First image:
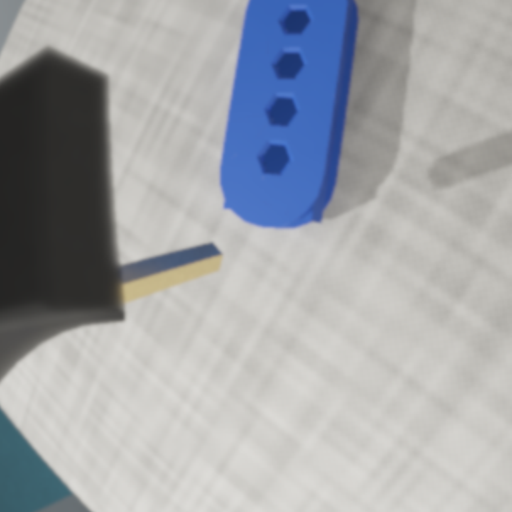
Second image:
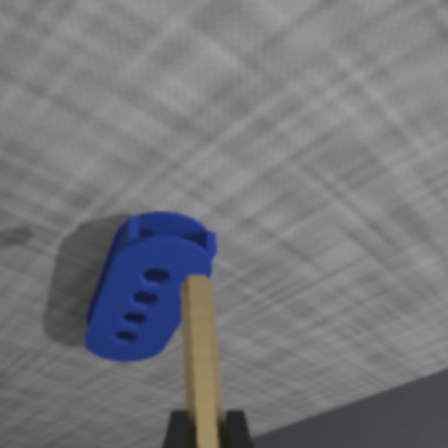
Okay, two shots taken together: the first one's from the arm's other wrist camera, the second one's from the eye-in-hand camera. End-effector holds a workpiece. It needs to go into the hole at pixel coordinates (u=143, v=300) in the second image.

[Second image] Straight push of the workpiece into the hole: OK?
No. Tilt the workpiece's tail end 8 deg away from the camera, pivoting on its leading end. Turn it 20 deg clockwise, as seen from its tail end. Move the workpiece 15.2 mm left and 38.0 mm away from the camera. Then guide it straight in.
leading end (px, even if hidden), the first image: (210, 257)
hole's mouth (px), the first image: (281, 109)
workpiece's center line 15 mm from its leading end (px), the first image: (173, 268)
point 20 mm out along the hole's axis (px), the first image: (246, 89)
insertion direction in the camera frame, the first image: [0.44, -0.07, 0.90]
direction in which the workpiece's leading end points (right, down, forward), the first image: [0.43, -0.21, 0.88]
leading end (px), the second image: (196, 283)
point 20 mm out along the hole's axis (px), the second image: (143, 352)
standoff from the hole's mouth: 20.1 mm
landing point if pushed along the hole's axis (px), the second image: (194, 224)
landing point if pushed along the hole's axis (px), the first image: (249, 256)
